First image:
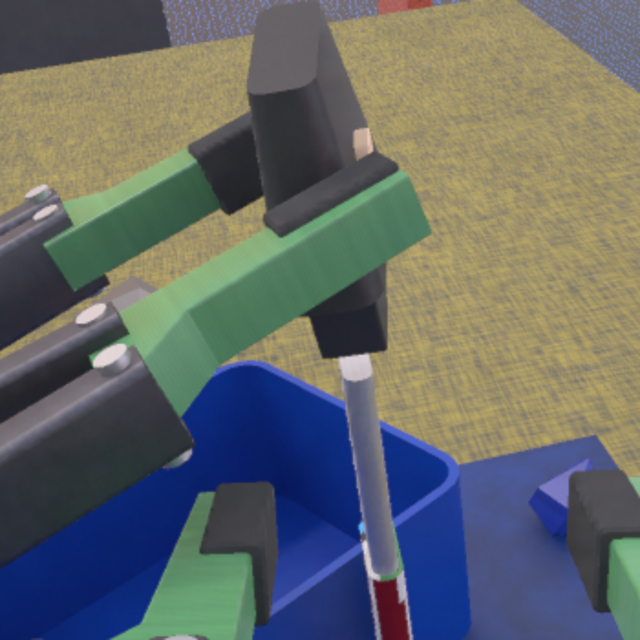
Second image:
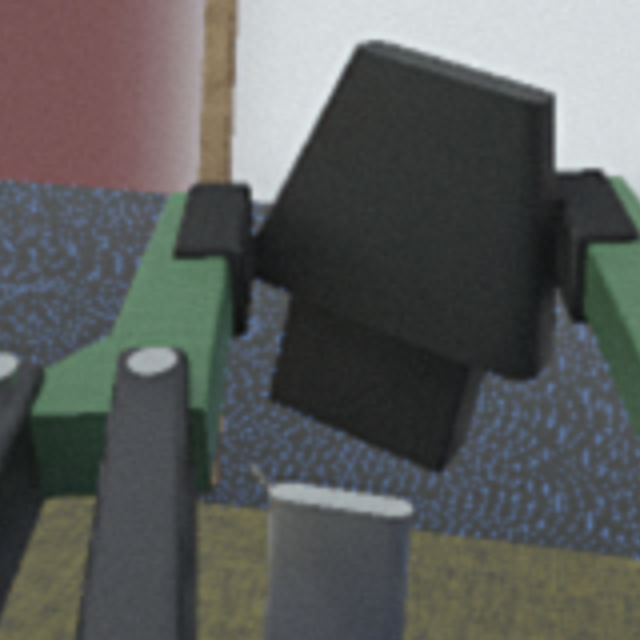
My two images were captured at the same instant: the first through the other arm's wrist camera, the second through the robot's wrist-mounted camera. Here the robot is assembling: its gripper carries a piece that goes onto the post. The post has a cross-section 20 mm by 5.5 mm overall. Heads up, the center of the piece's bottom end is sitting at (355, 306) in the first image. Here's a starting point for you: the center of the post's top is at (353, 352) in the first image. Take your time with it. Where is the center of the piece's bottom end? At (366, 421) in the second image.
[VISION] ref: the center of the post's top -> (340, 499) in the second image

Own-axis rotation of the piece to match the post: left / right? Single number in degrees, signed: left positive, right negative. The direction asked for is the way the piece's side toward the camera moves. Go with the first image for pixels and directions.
-9

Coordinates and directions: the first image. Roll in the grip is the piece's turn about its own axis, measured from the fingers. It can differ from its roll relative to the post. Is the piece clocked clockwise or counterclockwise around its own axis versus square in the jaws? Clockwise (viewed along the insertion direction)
clockwise

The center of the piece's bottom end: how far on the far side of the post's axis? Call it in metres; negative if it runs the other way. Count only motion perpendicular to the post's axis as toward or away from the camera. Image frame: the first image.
-0.003

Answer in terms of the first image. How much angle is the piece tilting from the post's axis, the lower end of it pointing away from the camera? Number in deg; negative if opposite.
12

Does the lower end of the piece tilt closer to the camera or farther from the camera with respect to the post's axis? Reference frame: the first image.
farther

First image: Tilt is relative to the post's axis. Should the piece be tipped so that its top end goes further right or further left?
right

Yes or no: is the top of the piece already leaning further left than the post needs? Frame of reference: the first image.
yes
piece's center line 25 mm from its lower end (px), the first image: (324, 190)
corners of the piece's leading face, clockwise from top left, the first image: (326, 265), (386, 256), (388, 352), (321, 361)
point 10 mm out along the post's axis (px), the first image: (346, 305)
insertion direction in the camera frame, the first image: [0.10, 0.81, 0.58]
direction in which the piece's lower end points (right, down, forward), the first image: [0.18, 0.66, 0.73]
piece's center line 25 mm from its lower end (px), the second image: (408, 254)
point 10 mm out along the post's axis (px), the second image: (344, 429)
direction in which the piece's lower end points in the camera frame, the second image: [-0.22, 0.94, 0.26]
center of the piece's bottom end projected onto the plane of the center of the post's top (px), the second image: (362, 497)
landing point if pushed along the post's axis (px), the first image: (362, 358)

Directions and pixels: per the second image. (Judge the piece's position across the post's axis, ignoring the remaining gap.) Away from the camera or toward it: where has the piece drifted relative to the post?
Away from it

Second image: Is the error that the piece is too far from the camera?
Yes

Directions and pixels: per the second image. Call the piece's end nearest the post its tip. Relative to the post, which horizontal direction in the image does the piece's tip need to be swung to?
Right

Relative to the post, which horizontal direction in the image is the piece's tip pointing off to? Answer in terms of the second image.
Left
